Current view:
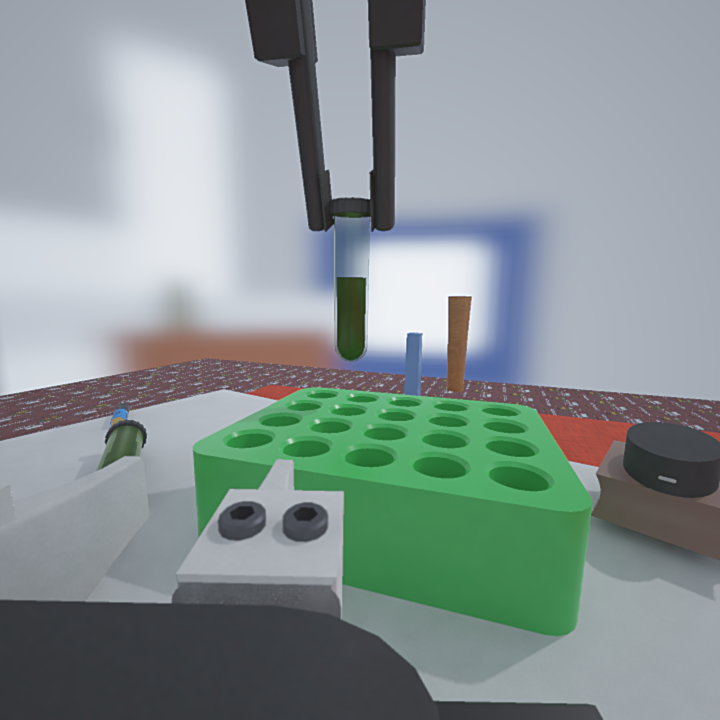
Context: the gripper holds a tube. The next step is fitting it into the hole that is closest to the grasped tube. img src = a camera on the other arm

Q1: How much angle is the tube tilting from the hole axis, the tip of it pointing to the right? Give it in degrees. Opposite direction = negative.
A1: 0
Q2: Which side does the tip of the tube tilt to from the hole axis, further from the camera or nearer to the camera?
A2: further
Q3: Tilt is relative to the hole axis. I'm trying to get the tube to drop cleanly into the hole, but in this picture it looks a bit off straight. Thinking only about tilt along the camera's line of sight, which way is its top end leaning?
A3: Toward the camera
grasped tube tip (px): (350, 361)
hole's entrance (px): (348, 409)
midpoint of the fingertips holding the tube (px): (351, 228)
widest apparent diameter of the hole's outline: 35 px
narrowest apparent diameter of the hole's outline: 10 px
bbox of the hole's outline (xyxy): [330, 404, 365, 414]
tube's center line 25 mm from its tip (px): (351, 317)
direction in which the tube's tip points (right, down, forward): [-0.01, 0.97, 0.25]
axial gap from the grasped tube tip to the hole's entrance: 27.1 mm
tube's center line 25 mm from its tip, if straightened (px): (351, 317)
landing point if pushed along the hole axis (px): (350, 407)
